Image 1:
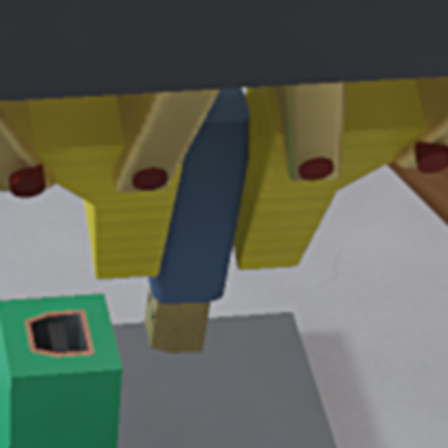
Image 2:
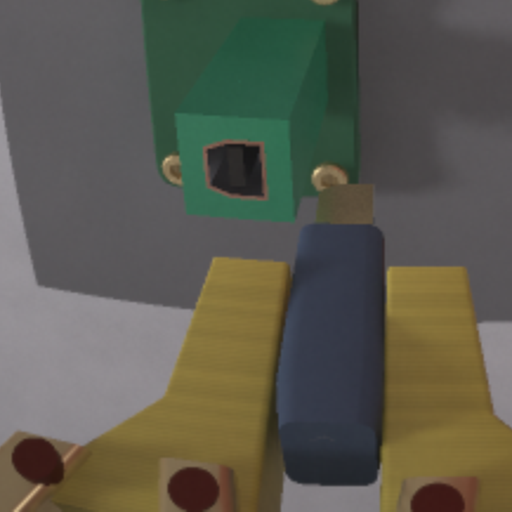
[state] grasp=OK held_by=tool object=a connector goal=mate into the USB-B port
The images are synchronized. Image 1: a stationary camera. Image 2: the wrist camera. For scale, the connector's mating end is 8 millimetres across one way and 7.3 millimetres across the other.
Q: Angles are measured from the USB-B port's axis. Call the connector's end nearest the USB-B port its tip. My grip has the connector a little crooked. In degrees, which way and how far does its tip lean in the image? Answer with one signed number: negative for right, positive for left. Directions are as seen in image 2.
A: 3°

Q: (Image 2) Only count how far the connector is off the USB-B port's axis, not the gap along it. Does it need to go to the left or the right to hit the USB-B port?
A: left

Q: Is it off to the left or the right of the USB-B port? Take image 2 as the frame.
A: right

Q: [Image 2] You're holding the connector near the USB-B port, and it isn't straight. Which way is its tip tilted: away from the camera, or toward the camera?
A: toward

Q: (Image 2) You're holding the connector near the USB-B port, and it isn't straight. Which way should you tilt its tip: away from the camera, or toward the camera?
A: away

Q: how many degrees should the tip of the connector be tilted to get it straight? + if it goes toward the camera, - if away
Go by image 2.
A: -4°
